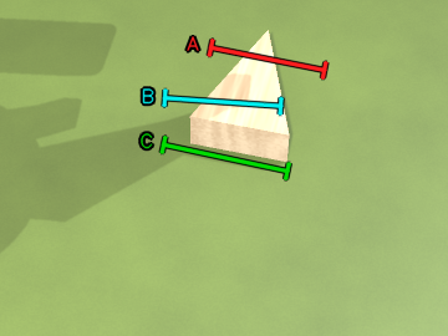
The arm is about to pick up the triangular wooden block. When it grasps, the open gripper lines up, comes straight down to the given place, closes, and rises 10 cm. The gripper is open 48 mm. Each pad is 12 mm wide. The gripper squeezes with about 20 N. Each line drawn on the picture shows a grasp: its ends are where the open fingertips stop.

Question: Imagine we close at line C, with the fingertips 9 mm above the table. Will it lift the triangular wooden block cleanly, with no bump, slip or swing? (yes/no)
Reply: no
